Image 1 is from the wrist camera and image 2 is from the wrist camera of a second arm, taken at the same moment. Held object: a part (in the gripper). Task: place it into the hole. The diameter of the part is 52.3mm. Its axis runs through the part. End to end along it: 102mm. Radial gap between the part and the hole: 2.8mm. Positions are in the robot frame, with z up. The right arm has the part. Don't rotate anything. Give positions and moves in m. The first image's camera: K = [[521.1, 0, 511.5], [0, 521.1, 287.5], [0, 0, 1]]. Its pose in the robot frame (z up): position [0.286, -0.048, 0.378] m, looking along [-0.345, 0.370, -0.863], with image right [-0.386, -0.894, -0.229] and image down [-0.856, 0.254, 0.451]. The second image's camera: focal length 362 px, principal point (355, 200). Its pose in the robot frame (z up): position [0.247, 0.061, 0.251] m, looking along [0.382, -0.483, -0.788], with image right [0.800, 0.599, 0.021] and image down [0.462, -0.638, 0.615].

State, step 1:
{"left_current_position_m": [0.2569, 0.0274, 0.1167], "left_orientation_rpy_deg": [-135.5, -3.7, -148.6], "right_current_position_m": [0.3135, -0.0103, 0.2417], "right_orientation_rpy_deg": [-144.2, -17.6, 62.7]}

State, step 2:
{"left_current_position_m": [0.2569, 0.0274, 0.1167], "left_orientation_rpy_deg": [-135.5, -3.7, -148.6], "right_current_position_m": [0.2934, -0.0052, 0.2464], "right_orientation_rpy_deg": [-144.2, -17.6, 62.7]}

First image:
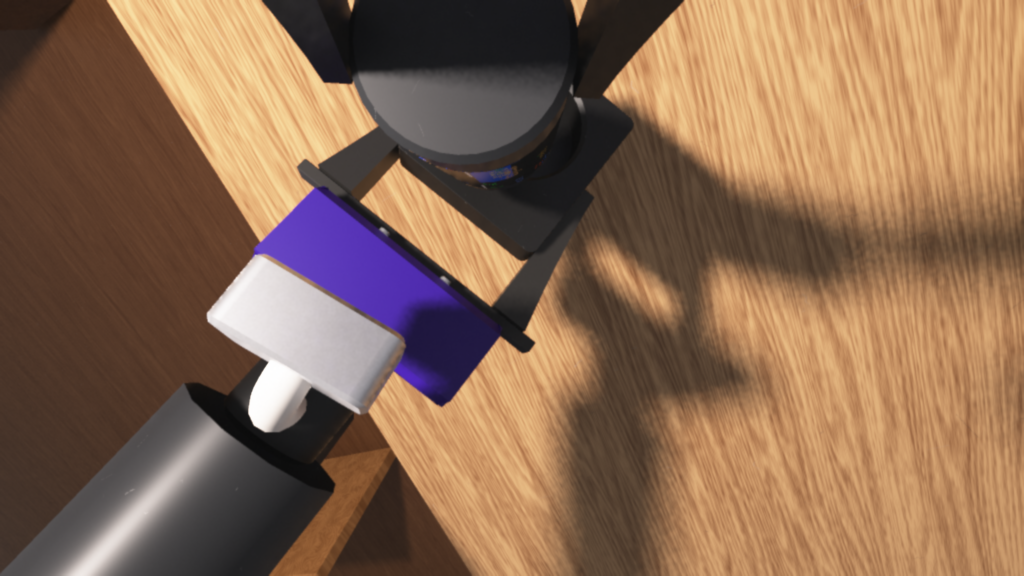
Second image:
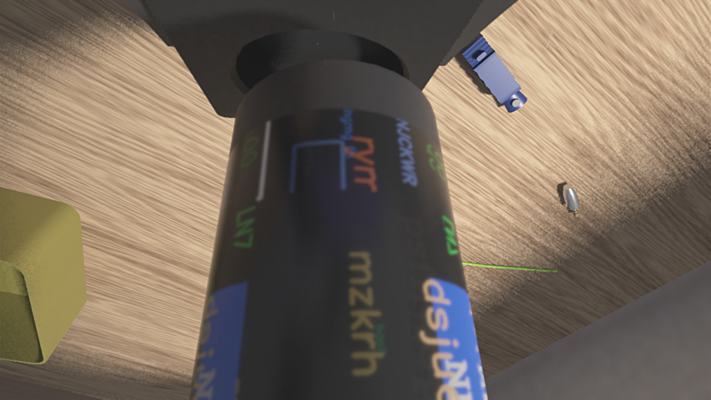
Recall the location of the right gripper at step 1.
[0.3135, -0.0103, 0.2417]
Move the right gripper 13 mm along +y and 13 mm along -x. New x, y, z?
[0.2804, 0.0078, 0.2464]
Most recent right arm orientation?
[-144.2, -17.6, 62.7]
